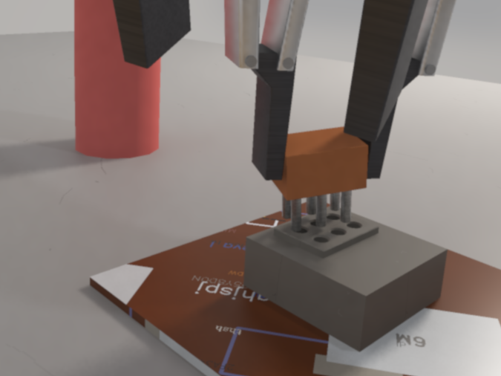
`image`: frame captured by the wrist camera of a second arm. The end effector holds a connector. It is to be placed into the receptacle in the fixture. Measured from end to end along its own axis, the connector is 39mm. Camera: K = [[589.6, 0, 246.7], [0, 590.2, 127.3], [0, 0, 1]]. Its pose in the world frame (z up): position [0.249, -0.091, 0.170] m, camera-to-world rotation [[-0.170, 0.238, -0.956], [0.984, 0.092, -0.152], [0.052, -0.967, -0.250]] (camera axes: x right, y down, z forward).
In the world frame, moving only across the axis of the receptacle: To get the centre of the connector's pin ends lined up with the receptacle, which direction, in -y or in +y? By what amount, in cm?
0.55 cm +y

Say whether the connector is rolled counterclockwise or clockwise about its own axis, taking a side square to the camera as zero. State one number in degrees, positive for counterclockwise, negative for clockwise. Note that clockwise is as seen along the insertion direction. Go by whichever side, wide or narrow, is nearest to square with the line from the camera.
22

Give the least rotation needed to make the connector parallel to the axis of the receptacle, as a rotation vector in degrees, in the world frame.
[-4, -7, 0]

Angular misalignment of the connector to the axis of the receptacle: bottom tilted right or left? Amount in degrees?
4 degrees right

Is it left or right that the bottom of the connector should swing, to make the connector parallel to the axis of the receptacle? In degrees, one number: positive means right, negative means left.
-4

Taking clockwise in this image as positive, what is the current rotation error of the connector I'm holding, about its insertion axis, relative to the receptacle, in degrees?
+28°

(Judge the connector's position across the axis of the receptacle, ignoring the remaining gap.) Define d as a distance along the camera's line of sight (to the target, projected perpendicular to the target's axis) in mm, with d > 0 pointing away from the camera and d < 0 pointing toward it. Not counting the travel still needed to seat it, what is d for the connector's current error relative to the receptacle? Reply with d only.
3.3

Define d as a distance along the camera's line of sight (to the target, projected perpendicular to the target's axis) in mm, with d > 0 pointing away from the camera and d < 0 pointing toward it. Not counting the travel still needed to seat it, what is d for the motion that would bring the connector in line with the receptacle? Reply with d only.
-3.3

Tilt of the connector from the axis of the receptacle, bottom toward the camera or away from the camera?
Away

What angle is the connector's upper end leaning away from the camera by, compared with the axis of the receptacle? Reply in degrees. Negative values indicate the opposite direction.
-7

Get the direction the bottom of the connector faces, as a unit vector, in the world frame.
[-0.11, 0.06, -0.99]

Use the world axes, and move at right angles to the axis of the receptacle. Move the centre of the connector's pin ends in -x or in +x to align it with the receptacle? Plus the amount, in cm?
0.33 cm +x
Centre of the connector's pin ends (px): [316, 218]
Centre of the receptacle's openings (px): [327, 227]
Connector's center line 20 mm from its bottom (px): [316, 179]
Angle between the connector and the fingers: 8 degrees
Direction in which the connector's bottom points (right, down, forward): [0.03, 0.94, 0.35]
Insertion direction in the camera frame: [-0.05, 0.97, 0.25]
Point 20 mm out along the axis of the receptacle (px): [331, 185]
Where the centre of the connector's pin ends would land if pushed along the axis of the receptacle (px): [315, 222]
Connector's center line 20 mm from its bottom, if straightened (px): [319, 177]
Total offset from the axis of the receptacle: 0.64 cm
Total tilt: 8 degrees
